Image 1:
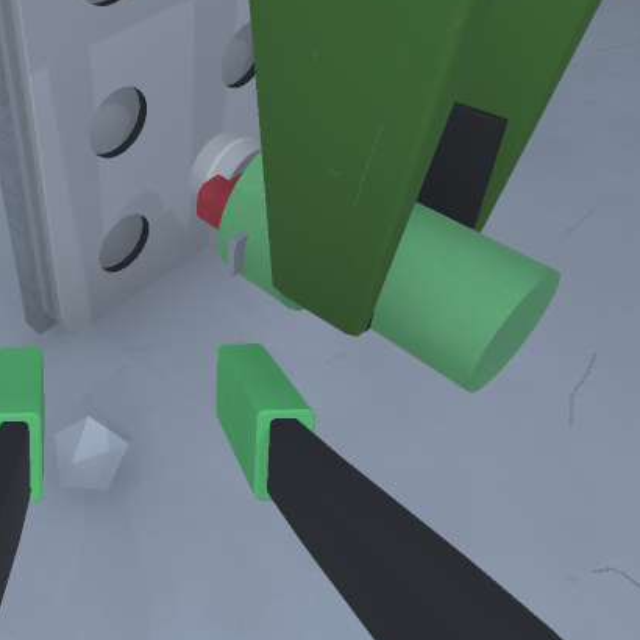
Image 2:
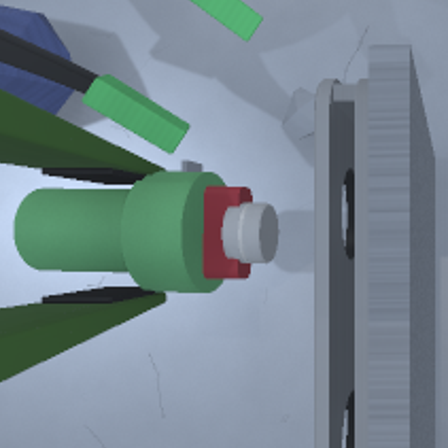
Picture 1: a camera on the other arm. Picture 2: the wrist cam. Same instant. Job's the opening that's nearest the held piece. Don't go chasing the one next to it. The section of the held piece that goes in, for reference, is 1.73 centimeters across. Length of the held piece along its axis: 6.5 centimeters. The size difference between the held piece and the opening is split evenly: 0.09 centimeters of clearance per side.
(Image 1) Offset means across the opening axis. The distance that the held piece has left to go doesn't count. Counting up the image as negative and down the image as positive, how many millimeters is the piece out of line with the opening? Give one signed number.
-2.5 mm
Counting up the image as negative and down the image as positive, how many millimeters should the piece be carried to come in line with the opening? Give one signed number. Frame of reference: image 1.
+2.5 mm
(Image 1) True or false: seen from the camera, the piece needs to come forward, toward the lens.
True
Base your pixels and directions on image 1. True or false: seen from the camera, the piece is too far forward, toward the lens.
False
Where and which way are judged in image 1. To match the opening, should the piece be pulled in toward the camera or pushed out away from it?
Pulled in
